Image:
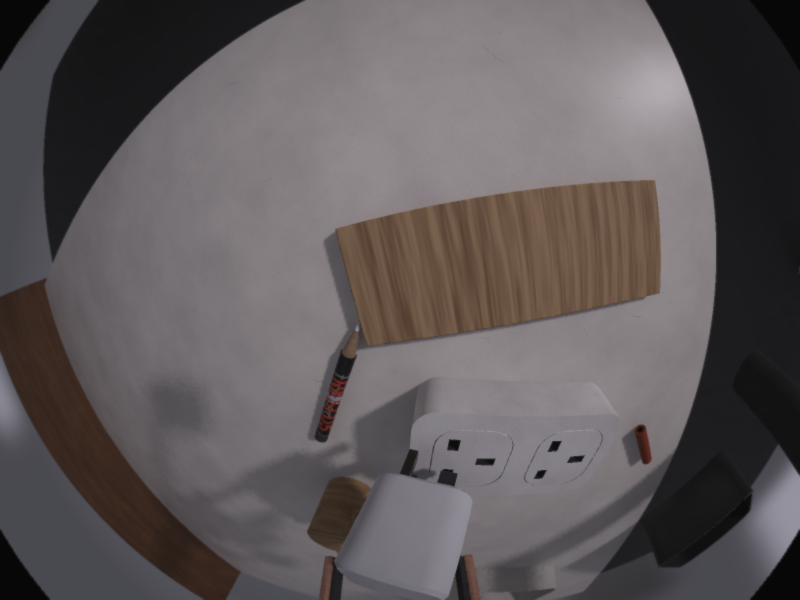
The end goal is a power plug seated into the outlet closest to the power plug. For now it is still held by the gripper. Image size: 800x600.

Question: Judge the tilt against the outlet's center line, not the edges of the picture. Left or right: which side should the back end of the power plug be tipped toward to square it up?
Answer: Right

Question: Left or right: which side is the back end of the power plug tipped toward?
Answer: Left

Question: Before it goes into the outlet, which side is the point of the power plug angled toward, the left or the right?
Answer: It's angled toward the right.

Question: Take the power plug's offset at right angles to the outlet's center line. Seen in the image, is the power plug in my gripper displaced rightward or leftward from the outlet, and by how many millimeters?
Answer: Leftward, 17.2 mm

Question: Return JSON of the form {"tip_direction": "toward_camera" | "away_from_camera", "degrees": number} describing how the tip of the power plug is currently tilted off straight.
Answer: {"tip_direction": "toward_camera", "degrees": 6}

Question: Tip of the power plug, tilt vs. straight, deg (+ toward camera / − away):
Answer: 6°

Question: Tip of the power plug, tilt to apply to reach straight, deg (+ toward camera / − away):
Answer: -6°
